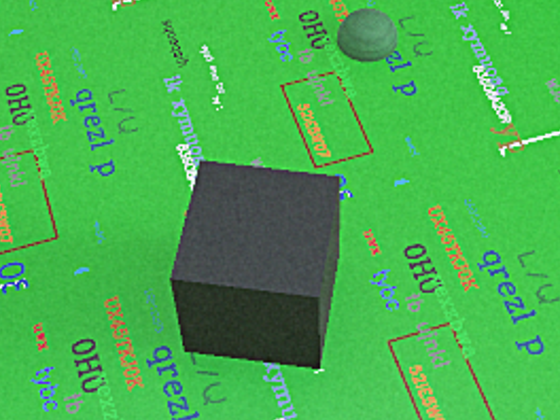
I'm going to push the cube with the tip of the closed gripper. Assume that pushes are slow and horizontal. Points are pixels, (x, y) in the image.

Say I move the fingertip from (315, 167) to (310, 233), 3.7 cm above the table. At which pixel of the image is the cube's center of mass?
(260, 265)

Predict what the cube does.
It slides, and turns clockwise by about 15° (seen from above).
